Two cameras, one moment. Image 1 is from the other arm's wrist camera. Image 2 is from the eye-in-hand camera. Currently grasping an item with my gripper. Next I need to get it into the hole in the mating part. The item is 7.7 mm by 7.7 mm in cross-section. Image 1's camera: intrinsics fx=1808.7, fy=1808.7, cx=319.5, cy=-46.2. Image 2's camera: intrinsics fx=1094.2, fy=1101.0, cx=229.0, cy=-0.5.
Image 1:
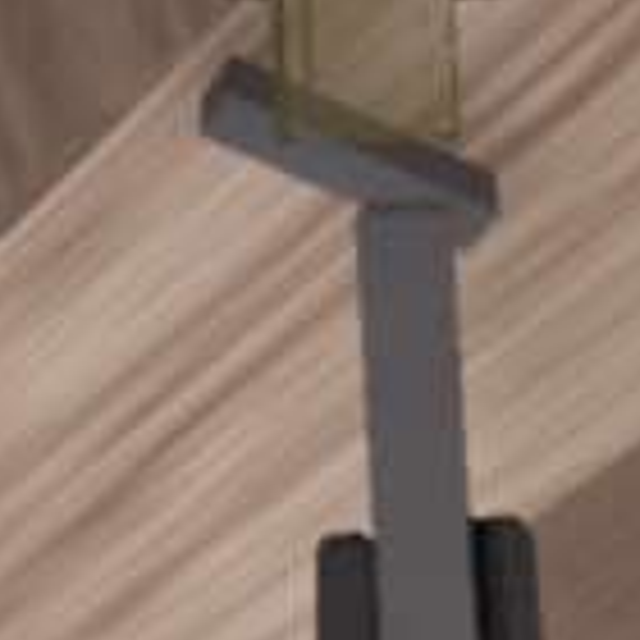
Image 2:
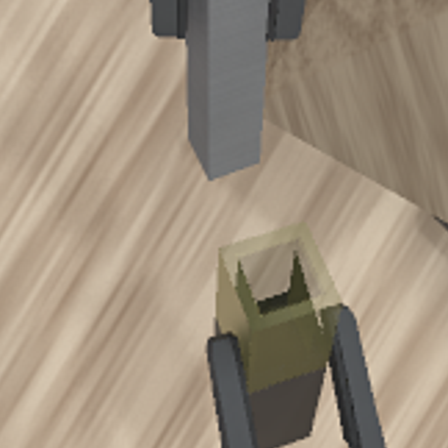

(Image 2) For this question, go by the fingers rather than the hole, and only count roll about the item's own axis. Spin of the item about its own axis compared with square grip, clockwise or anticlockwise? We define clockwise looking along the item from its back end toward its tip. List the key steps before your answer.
Across its tip, its midline runs from [198, 161] to [248, 143]
Square in the fingers, that would run from [196, 151] to [251, 152]
So it's rolled about 24° anticlockwise
=> anticlockwise

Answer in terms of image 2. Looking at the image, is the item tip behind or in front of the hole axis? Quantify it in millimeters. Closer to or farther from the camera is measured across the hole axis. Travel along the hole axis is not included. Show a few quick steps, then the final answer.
Image 2: tip at [223, 152], hole at [279, 274]
Image 1: tip at [404, 204], hole at [370, 138]
Let g be the gap along the axis, d the offset away from image 2's camera, and s the offset to the right in image 2
s ≈ -9.3 mm
In image 2 it looks 15.2 mm out along the axis: 0.47 g + 0.88 d + 0.06 s = 15.2
In image 1 it looks 5.6 mm out along the axis: 1.0 g - 0.04 d + 0.02 s = 5.6
Solving: g = 6.4 mm, d = 14.5 mm
=> behind, 14.5 mm

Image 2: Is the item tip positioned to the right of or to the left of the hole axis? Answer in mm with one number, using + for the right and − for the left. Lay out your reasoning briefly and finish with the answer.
Tip at [223, 152], hole at [279, 274]
Gap along the axis ≈ 6.3 mm
Pushed straight in, it lands at [222, 176]
Its miss has a component of 66.1 px to the left
Scale that way ≈ 7.1 px/mm
Offset = 66.1 / 7.1 = 9.3 mm
=> -9.3

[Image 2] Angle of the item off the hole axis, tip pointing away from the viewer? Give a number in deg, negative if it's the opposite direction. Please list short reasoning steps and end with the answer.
If it were straight, the item would be seen about 34° from end-on
It's seen about 35° from end-on
Its back end leans 35 - 34 = 1° away from the viewer, so its tip points toward the viewer
=> -1
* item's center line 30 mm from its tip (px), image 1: [424, 566]
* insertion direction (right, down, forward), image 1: [-0.04, -1.00, 0.06]
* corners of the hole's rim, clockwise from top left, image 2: [238, 256], [297, 237], [322, 292], [261, 312]
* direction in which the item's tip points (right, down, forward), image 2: [-0.01, 0.68, 0.74]
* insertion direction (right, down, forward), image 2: [-0.03, 0.67, 0.74]
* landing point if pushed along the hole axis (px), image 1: [400, 128]

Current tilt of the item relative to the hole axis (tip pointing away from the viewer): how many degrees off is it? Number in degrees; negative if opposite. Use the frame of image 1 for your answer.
-1
